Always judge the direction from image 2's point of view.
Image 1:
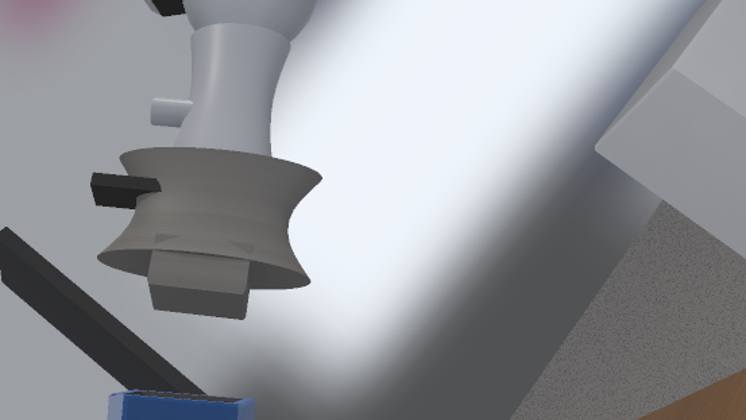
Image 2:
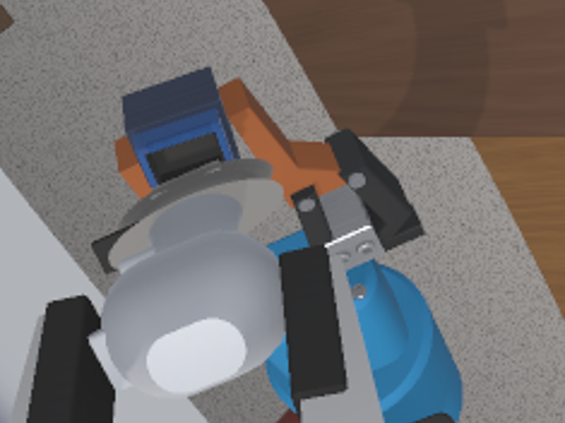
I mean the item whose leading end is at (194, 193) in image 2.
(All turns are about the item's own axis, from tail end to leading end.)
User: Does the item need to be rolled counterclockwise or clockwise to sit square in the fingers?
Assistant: clockwise
